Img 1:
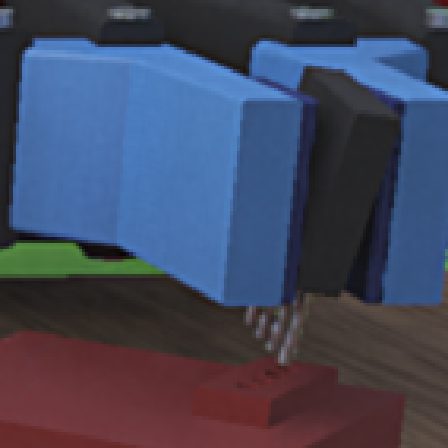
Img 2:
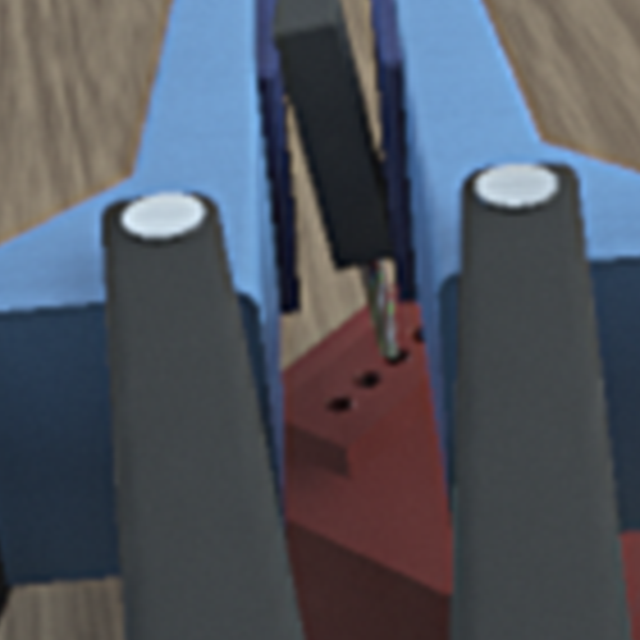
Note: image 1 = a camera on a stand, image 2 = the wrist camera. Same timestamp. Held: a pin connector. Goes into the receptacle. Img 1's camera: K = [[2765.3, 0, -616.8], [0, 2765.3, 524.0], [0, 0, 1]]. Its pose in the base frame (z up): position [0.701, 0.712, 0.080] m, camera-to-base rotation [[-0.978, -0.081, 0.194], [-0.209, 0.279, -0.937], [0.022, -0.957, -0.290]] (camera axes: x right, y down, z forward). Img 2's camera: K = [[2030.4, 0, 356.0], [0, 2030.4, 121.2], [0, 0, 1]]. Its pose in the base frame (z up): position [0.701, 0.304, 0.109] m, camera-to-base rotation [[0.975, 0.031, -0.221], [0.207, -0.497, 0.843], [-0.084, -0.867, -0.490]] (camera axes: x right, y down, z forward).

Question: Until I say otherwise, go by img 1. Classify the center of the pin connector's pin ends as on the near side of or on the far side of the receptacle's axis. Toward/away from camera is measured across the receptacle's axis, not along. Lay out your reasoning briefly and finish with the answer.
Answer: Img 1: tip at (267, 342), receptacle at (268, 376)
Img 2: tip at (386, 322), receptacle at (381, 367)
Let g be the gap along the axis, d the offset away from img 1's camera, and s the offset to the right in img 1
s ≈ -0.4 mm
In img 1 it looks 3.4 mm out along the axis: 0.98 g + 0.22 d = 3.4
In img 2 it looks 3.4 mm out along the axis: 0.81 g - 0.55 d + 0.21 s = 3.4
Solving: g = 3.7 mm, d = -0.9 mm
=> near side
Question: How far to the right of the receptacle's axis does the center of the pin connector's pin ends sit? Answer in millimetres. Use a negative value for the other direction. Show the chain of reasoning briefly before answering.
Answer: Tip at (267, 342), receptacle at (268, 376)
Gap along the axis ≈ 3.7 mm
Pushed straight in, it lands at (263, 378)
Its miss has a component of 4.5 px left
Scale that way ≈ 10.37 px/mm
Offset = 4.5 / 10.37 = 0.4 mm
=> -0.4
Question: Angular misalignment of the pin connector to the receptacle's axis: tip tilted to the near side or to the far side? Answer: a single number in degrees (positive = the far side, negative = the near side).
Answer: 6
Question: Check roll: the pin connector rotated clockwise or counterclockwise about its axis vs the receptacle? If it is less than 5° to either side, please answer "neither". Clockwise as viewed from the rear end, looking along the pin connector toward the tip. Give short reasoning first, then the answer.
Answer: Across its tip, its midline runs from (260, 341) to (274, 343)
Matched to the receptacle, that would run from (261, 339) to (273, 344)
So it's rolled about 41° counterclockwise
=> counterclockwise
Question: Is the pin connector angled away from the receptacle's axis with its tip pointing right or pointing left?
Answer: left
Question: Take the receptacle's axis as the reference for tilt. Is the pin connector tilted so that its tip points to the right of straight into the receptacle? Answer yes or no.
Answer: no
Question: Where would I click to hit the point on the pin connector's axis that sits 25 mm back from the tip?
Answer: (347, 105)
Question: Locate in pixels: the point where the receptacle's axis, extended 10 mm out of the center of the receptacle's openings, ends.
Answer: (279, 279)
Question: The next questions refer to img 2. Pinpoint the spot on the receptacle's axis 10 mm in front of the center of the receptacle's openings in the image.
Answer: (370, 259)
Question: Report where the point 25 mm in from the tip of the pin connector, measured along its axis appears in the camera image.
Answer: (308, 18)
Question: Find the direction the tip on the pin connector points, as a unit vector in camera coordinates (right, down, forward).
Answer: [0.23, 0.91, 0.34]
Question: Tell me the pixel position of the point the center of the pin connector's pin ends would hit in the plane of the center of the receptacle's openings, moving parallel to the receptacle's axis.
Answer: (390, 361)
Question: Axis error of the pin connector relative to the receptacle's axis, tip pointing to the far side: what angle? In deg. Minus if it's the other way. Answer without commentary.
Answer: -10
